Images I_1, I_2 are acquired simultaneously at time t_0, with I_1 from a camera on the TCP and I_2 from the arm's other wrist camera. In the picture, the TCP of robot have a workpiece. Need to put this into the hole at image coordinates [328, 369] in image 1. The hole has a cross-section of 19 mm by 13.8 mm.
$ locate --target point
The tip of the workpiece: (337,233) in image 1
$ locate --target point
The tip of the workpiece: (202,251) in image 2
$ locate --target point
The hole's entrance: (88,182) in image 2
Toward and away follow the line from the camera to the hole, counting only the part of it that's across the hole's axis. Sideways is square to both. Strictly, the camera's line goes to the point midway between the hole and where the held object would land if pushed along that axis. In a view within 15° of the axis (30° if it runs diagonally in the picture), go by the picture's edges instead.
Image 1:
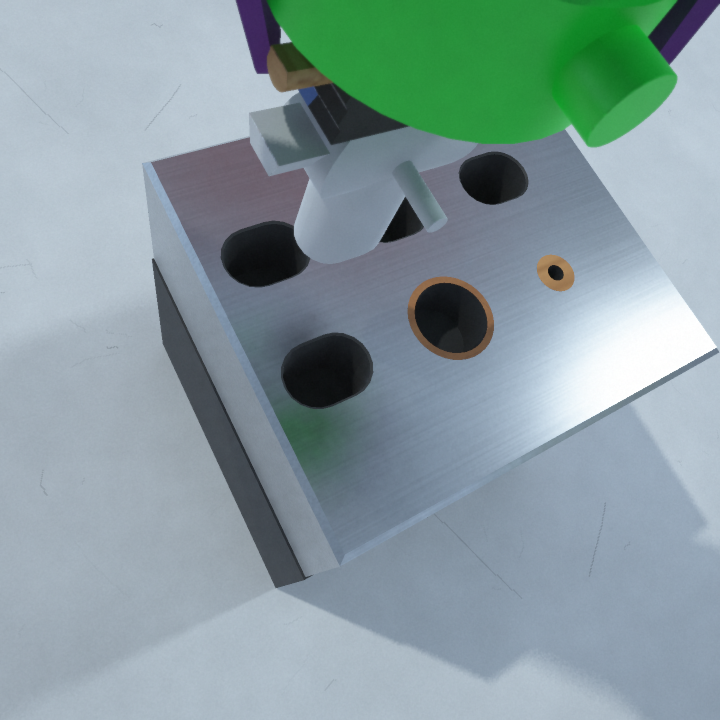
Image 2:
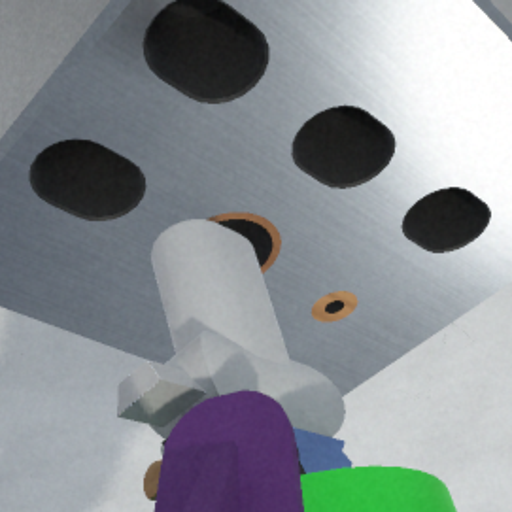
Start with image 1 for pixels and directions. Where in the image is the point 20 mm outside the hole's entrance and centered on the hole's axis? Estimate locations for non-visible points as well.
(349,330)

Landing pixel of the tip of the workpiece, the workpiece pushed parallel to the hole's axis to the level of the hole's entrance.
(313,297)

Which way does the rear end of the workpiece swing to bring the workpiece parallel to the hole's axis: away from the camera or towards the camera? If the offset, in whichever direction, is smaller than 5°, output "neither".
neither

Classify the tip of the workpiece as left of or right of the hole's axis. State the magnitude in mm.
8.9 mm left

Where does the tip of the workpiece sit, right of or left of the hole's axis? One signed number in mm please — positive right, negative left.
-8.9

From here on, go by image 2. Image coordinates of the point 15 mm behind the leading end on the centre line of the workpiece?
(226,335)

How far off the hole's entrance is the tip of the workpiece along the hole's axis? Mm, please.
25.3 mm

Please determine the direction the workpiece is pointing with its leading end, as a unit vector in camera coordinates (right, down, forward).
[-0.25, -0.88, 0.41]

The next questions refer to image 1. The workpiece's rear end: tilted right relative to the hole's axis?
Yes

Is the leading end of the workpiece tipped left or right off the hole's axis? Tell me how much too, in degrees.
2.2° left

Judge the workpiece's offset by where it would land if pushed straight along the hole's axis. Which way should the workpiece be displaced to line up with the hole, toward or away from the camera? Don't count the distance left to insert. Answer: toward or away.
toward

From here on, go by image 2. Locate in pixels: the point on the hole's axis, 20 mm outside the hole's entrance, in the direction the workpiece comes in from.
(105,276)

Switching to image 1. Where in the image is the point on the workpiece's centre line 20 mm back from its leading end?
(370,158)

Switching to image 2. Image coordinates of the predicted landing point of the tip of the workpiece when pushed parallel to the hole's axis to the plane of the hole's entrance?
(172,129)

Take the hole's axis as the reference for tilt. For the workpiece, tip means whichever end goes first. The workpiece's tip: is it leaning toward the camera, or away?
toward

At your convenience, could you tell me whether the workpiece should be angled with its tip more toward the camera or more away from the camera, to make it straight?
Away
